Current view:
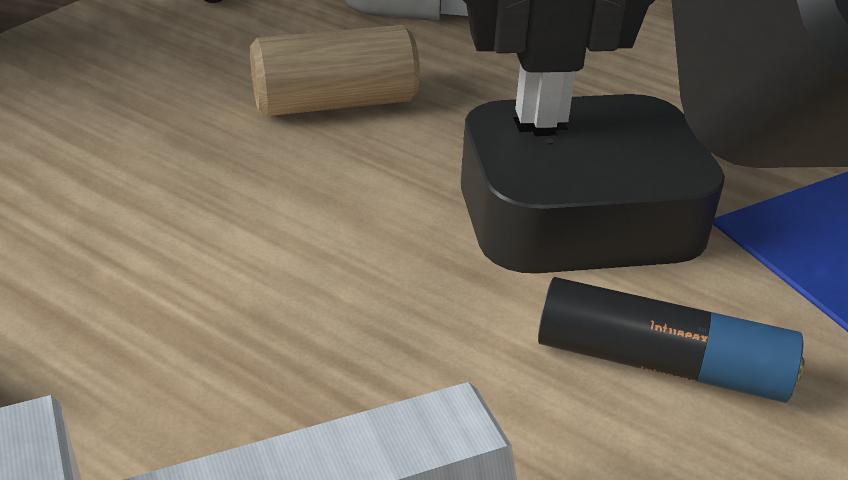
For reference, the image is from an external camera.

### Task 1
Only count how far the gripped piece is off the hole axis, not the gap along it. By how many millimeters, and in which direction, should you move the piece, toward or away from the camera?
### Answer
1.0 mm away from the camera
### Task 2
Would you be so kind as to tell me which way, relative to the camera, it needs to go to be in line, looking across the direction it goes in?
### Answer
Away from the camera
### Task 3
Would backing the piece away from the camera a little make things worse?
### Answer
No
